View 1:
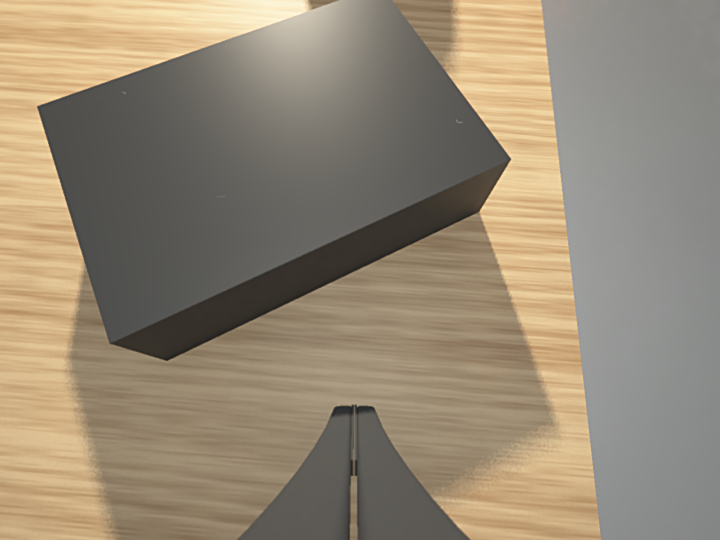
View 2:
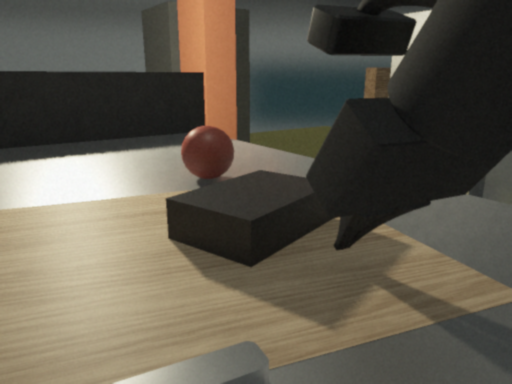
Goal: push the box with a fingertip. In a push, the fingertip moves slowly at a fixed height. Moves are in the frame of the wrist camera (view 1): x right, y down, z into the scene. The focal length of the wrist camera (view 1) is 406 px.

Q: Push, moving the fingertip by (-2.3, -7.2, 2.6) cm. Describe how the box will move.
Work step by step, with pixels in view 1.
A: The push goes from (354, 411) to (294, 204).
In view 1, it goes mostly up.
The center of mass is at (279, 164). Projected to the push's height, it's at (282, 175).
The push's line passes through the center of mass.
Pushing up, through the center of mass, slides it with almost no turn.
Answer: It slides along with almost no turn.
